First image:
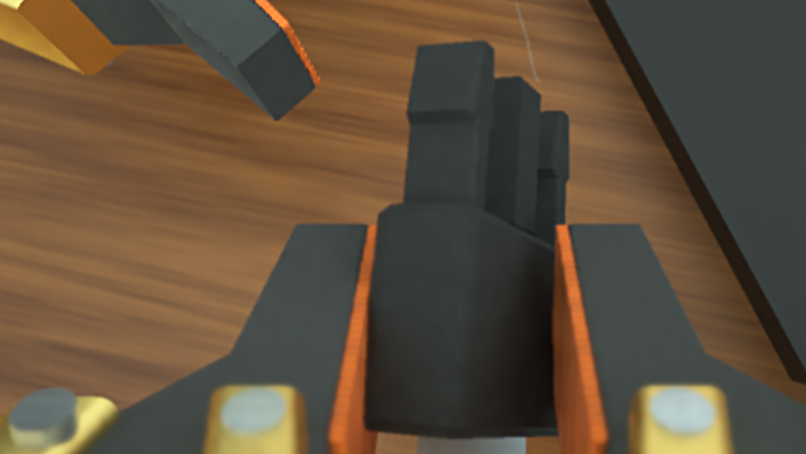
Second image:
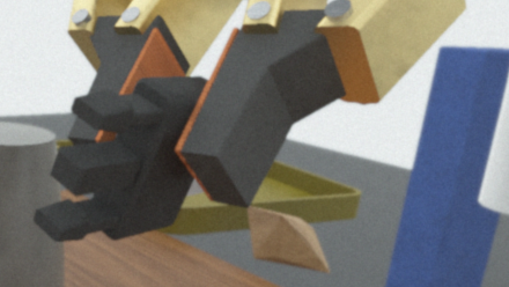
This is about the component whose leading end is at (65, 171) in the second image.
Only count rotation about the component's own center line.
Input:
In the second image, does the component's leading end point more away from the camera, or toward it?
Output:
Toward
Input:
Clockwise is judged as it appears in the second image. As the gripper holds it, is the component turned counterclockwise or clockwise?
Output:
Clockwise
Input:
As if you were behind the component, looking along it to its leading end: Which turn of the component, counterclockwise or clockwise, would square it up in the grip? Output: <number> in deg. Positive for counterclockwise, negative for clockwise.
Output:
-23.6
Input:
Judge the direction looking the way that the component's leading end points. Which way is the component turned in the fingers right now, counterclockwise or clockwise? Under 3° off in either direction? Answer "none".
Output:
Counterclockwise
